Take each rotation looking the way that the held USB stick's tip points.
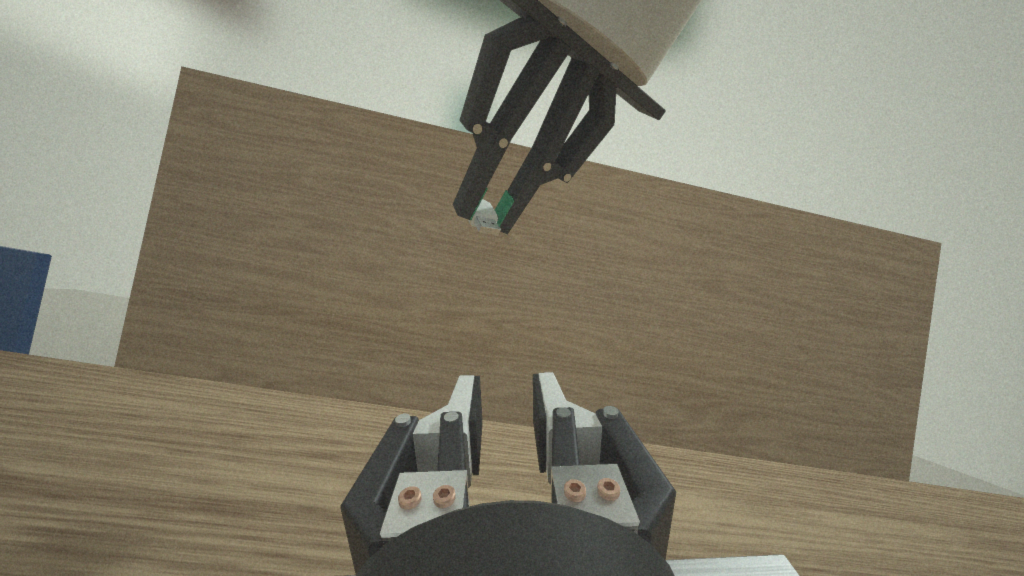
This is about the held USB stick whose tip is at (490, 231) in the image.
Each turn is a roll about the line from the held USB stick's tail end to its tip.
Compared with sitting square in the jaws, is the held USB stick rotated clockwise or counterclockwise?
clockwise
